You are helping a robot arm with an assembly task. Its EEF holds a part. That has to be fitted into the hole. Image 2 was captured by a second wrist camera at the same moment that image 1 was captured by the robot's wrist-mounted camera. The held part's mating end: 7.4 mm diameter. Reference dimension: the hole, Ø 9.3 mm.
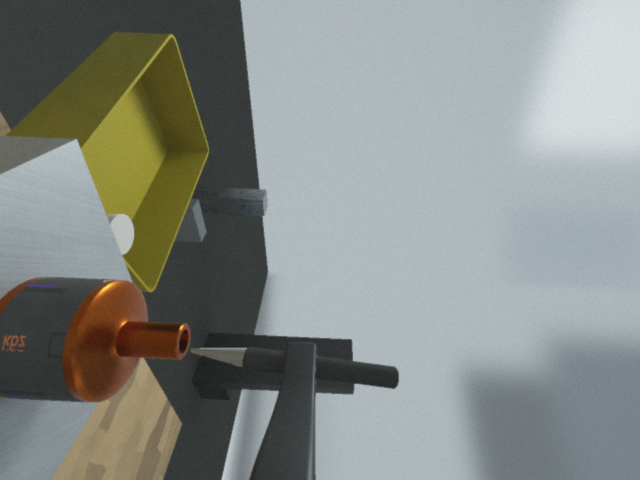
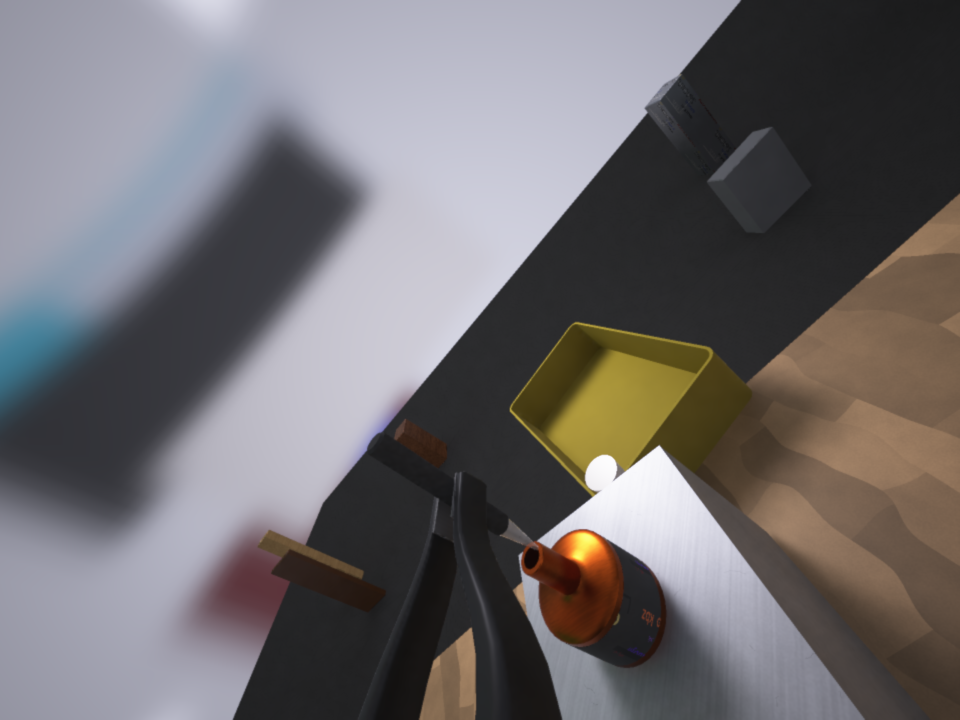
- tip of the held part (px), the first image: [191, 350]
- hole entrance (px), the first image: [183, 341]
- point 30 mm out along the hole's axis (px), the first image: [259, 344]
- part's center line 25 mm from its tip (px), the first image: [252, 358]
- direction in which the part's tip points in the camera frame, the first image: [-0.99, -0.14, -0.02]
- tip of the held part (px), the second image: [537, 548]
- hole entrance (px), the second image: [531, 557]
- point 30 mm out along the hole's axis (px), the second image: [477, 527]
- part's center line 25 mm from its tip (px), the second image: [496, 521]
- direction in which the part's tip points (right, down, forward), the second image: [0.70, 0.61, 0.37]
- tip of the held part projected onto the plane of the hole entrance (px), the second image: [540, 550]
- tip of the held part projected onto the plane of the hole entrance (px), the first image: [186, 349]
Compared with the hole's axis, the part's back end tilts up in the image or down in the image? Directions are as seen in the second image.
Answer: up
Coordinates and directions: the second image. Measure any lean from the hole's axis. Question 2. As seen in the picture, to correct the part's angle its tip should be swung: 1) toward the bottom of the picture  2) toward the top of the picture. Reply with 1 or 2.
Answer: 2
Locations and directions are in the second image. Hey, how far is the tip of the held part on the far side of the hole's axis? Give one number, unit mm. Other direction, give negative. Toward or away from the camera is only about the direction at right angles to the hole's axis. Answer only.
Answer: -3.6
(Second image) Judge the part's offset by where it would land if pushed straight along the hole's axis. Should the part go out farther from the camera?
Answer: Yes
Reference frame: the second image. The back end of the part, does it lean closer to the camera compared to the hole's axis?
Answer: yes
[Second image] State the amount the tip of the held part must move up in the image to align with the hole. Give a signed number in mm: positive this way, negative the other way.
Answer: -4.2
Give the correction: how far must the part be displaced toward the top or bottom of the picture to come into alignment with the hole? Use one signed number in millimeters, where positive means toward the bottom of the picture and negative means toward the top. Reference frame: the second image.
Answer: +4.2 mm
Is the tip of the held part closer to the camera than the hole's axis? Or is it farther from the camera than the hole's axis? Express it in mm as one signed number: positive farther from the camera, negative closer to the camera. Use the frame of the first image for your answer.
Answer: 4.6
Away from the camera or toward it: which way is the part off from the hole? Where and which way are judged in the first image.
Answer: away
